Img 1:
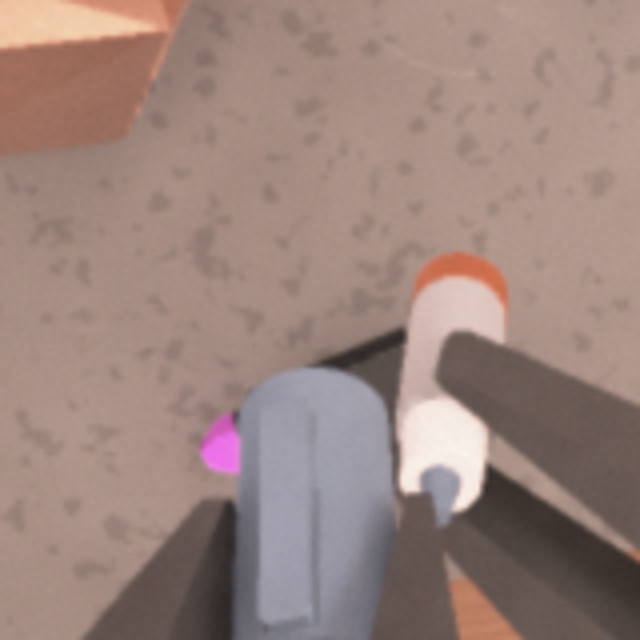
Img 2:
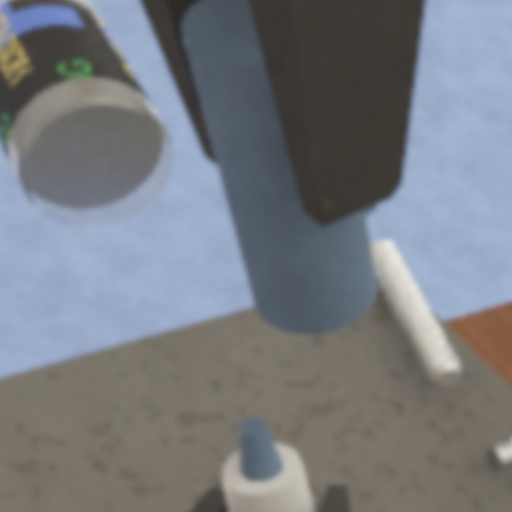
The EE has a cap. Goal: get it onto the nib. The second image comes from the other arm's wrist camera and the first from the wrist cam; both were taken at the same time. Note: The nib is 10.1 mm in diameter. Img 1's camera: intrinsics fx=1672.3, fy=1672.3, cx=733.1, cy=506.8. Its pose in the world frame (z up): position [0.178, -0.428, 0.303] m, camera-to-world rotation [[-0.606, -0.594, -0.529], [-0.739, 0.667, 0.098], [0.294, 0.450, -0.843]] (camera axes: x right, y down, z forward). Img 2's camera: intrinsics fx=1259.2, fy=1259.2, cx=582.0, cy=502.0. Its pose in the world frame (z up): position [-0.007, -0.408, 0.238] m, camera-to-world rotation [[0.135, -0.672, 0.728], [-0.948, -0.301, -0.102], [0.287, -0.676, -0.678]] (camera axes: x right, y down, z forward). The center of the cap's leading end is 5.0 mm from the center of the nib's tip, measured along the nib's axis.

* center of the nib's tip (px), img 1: [436, 516]
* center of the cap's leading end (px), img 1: [314, 422]
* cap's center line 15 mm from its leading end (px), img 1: [316, 524]
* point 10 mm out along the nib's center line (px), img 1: [430, 575]
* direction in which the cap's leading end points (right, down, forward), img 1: [-0.19, -0.70, 0.69]
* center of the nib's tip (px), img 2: [252, 426]
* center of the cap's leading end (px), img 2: [316, 293]
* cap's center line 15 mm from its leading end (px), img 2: [295, 194]
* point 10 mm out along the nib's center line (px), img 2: [235, 354]
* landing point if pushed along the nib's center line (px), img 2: [321, 327]
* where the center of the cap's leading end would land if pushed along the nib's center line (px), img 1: [320, 394]
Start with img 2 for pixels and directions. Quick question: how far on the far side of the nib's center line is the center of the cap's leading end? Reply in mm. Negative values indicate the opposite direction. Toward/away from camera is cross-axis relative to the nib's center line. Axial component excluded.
17.2
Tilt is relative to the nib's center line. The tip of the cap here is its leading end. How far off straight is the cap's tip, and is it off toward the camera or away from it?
9°, away from the camera
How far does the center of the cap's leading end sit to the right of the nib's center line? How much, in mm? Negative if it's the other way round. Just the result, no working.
10.3
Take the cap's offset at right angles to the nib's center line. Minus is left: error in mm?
10.3 mm
